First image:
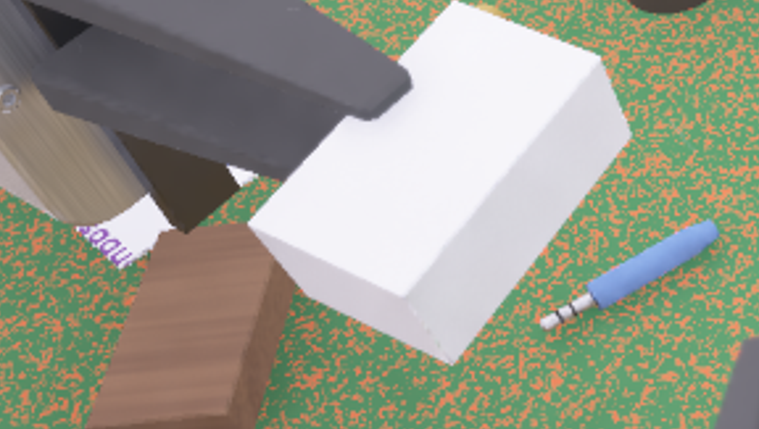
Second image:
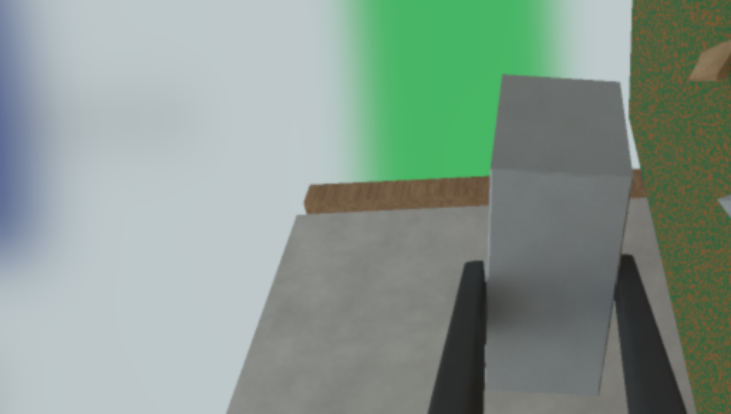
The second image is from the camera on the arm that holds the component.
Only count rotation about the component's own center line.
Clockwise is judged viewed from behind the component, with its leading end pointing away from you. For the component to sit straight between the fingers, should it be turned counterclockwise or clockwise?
Counterclockwise
